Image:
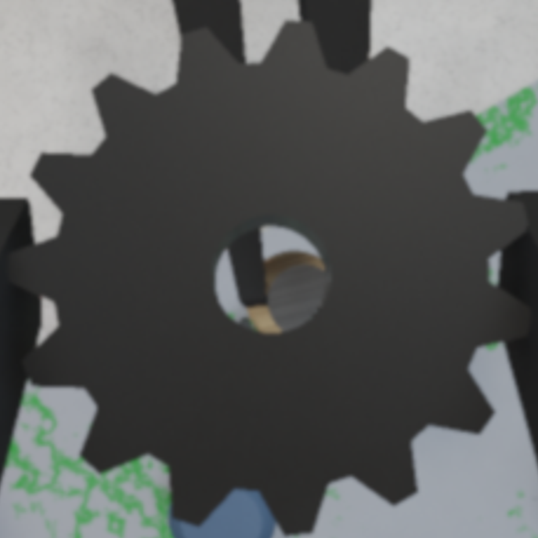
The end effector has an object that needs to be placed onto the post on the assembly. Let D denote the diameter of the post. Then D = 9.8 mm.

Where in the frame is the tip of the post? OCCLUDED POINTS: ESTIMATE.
(304, 301)
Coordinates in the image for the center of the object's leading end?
(270, 280)
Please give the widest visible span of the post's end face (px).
74 px
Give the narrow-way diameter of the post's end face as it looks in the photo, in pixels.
73 px
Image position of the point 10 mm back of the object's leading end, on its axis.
(271, 273)
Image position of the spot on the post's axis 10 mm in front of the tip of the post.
(307, 302)
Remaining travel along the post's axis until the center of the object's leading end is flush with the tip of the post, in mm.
Can't tell exactly when looking along the axis: about 18 to 34 mm. A look from the side would settle it.
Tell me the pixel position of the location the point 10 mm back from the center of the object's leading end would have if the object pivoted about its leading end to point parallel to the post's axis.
(270, 279)
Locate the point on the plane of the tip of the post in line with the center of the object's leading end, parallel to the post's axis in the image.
(269, 282)
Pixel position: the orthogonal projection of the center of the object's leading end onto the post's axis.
(312, 303)
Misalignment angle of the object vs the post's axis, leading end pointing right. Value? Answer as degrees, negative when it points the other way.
-0.3
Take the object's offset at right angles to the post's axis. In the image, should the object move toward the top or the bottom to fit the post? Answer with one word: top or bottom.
bottom
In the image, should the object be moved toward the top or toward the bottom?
Bottom
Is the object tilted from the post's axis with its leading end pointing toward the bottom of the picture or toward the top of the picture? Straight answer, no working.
Down
